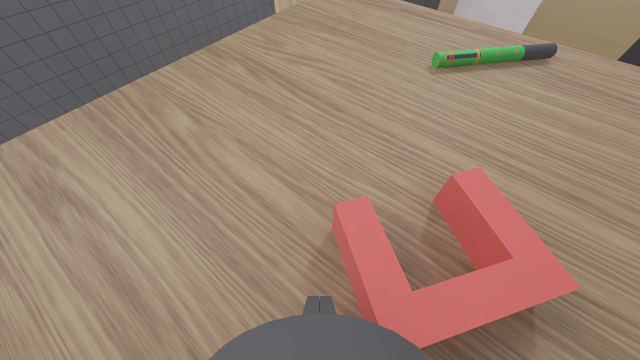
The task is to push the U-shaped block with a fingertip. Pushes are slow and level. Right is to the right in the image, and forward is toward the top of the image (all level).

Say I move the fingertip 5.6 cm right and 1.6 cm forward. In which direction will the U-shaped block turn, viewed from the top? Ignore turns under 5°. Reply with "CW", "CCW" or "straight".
straight
